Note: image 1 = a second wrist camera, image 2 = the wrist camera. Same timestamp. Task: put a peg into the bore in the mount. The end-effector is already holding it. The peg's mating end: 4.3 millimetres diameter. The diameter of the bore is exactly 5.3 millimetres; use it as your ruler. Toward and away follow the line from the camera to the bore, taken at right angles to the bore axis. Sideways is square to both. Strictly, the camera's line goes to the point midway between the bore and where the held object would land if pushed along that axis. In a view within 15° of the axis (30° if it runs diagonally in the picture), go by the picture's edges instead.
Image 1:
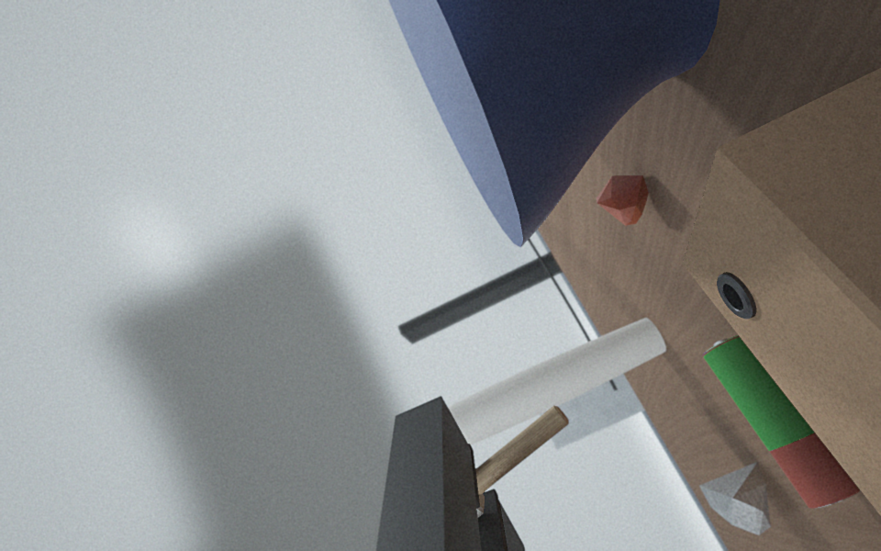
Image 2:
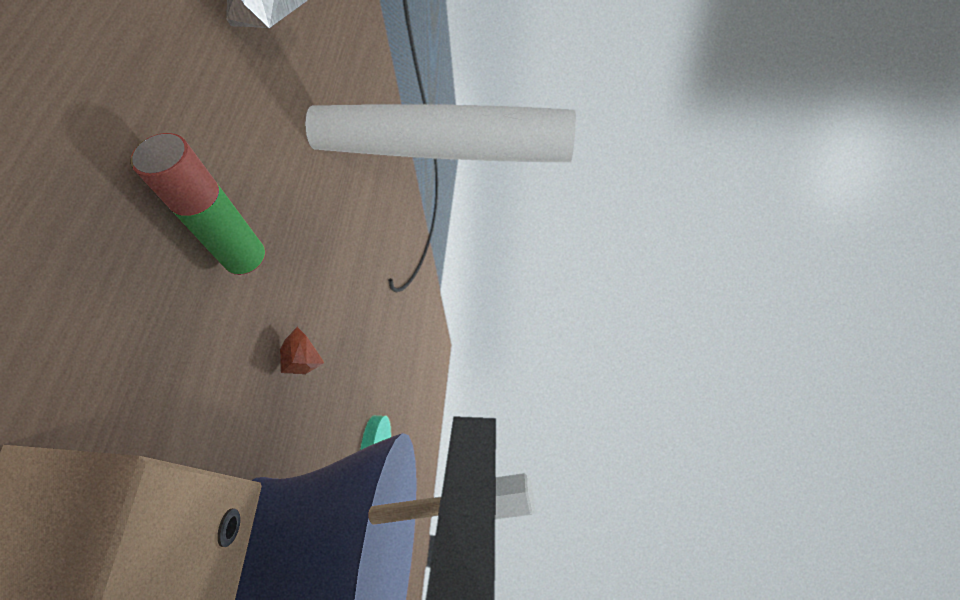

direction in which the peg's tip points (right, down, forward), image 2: [-0.97, 0.20, 0.17]
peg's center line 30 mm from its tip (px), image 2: (489,499)
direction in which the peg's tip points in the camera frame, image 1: [0.74, -0.66, -0.12]
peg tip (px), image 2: (371,515)
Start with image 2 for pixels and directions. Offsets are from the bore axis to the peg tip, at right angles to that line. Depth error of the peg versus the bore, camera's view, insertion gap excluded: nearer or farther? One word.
nearer
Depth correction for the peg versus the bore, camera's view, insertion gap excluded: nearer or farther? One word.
farther
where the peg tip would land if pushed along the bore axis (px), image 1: (742,331)
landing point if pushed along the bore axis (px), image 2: (228,503)
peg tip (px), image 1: (563,413)
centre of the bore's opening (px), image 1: (732,297)
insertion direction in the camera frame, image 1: [0.90, -0.44, -0.07]
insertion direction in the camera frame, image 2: [-1.00, -0.06, 0.07]
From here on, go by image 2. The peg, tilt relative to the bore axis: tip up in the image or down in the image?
down
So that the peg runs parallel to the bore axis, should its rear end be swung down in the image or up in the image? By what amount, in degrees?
down, 11 degrees
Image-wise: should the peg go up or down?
Down
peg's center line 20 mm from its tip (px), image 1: (483,477)
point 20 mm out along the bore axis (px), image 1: (629,345)
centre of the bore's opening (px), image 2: (231,527)
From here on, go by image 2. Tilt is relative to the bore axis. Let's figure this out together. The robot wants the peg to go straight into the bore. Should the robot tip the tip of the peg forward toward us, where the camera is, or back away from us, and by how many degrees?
Forward toward us, 12 degrees.
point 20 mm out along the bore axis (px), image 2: (308,534)
